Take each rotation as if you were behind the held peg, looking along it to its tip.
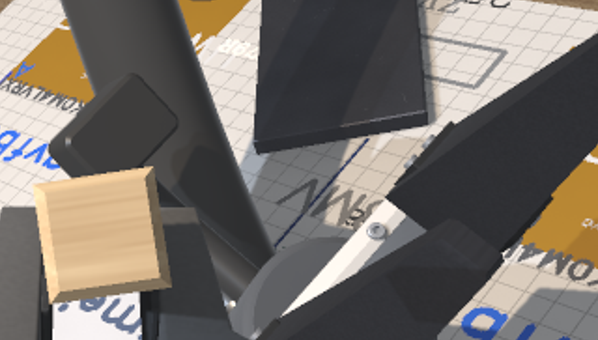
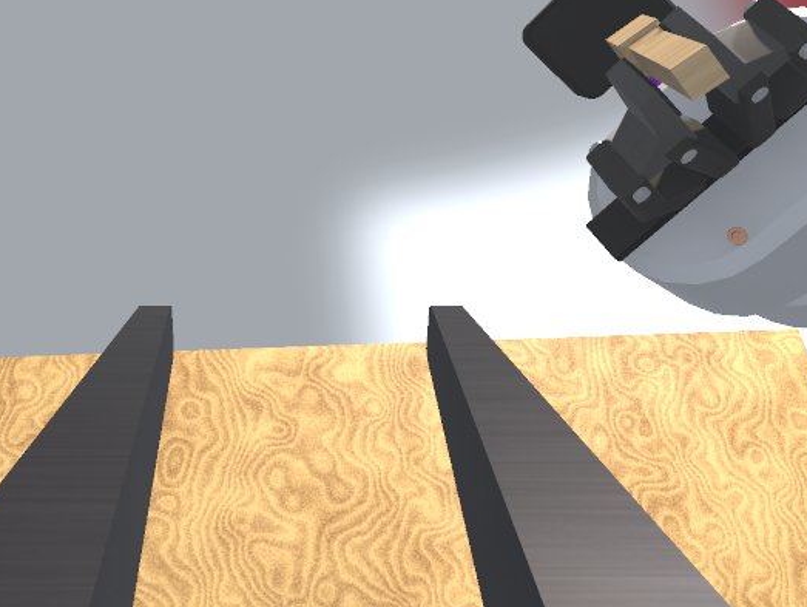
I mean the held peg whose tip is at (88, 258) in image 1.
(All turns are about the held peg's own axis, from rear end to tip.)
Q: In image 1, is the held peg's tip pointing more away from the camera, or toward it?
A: Away
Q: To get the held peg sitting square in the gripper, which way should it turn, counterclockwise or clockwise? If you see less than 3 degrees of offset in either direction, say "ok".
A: Clockwise
